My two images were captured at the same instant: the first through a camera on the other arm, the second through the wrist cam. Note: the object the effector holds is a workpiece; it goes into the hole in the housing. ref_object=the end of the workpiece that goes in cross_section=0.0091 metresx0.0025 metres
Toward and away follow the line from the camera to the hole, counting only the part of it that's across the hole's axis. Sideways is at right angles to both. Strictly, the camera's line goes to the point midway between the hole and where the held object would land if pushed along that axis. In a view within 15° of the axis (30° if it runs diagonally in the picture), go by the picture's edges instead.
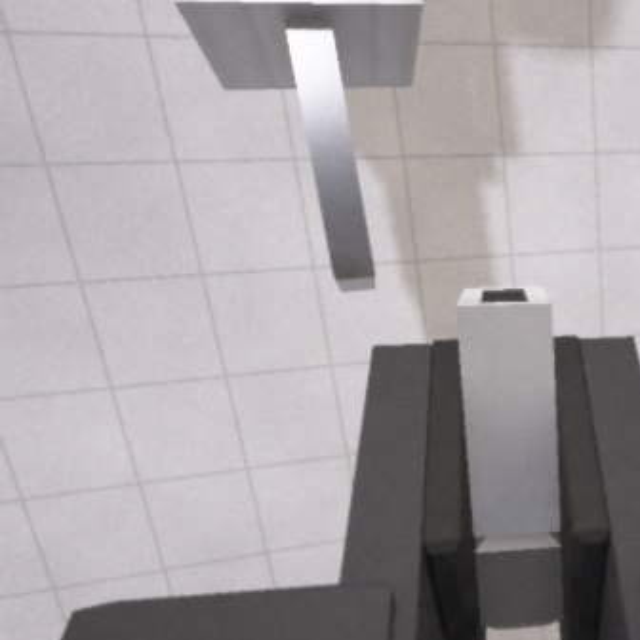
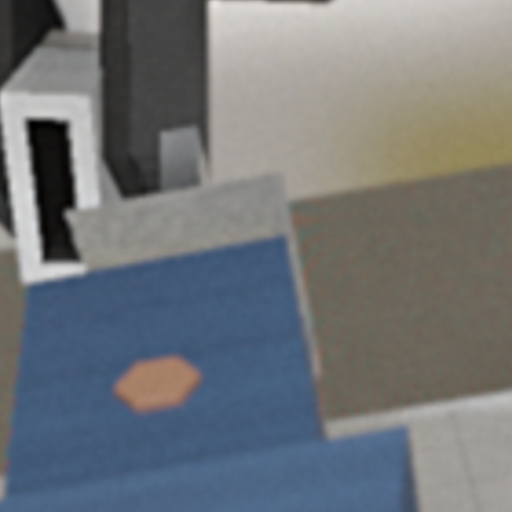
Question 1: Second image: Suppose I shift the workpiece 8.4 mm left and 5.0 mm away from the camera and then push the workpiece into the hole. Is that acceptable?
No. Tilt the workpiece's tail end 9° left and 5° towards the camera, pivoting on its leading end. Turn it 10° clockwise, as seen from its tail end. Then make that move, and push it straight in.
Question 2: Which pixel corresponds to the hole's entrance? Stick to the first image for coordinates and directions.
(503, 295)
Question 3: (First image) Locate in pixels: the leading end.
(357, 285)
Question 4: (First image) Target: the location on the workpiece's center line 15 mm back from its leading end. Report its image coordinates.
(313, 47)
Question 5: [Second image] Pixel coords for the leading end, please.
(194, 193)
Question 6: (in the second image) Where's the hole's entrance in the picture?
(55, 193)
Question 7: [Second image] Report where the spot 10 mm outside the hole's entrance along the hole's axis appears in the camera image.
(30, 236)
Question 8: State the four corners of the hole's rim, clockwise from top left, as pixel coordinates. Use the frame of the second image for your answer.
(25, 119), (67, 120), (82, 263), (42, 262)
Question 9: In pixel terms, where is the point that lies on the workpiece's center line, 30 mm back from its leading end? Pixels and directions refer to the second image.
(208, 432)
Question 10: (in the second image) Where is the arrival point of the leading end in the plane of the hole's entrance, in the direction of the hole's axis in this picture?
(195, 189)
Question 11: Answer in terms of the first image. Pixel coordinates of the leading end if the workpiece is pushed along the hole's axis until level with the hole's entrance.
(358, 299)
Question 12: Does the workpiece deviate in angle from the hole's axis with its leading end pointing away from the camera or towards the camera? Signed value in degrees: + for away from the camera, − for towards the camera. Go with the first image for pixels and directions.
-9
